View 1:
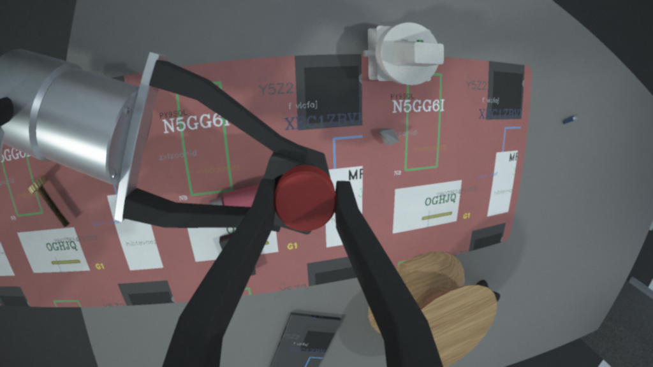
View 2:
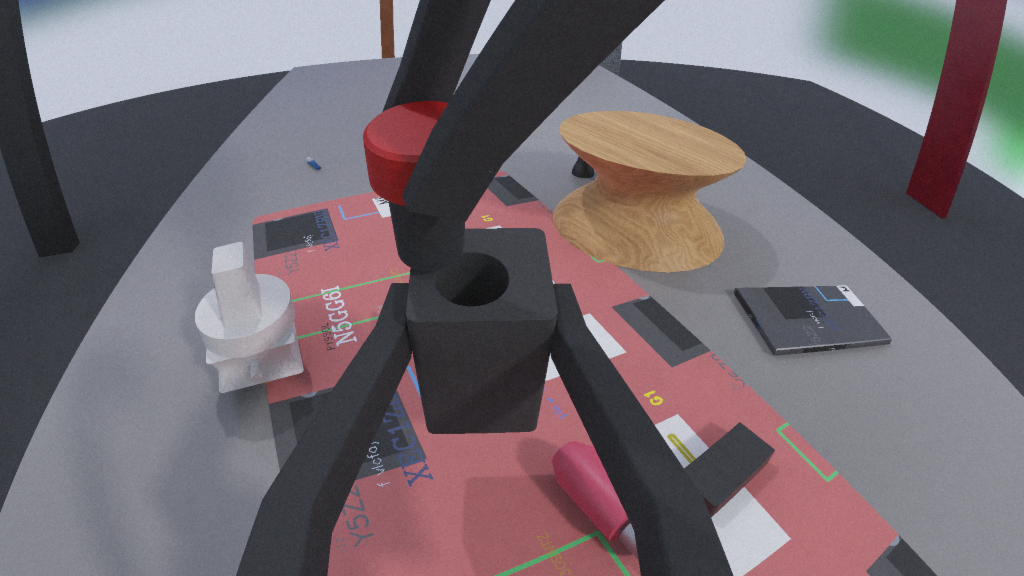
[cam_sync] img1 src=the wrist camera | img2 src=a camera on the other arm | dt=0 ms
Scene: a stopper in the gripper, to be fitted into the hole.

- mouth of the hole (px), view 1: (287, 191)
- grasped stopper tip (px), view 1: (306, 179)
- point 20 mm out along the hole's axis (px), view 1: (284, 204)
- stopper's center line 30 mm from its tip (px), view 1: (305, 199)
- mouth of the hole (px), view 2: (471, 278)
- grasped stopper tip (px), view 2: (430, 247)
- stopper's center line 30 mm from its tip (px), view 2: (423, 144)
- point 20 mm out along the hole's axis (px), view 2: (471, 214)
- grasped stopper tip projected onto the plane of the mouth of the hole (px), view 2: (431, 259)
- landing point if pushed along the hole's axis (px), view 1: (306, 177)
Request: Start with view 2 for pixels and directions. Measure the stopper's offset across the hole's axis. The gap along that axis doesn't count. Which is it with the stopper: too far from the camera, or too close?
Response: Too far from the camera, 7 mm.
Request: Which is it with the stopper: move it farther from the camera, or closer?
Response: Move it closer to the camera, 7 mm.
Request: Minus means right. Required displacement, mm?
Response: -10 mm
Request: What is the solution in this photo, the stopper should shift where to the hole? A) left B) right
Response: B
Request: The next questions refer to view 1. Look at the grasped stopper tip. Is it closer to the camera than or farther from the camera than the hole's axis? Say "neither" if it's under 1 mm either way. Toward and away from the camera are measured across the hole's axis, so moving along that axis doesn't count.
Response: closer
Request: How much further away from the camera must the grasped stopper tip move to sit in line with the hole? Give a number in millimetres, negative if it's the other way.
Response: 9
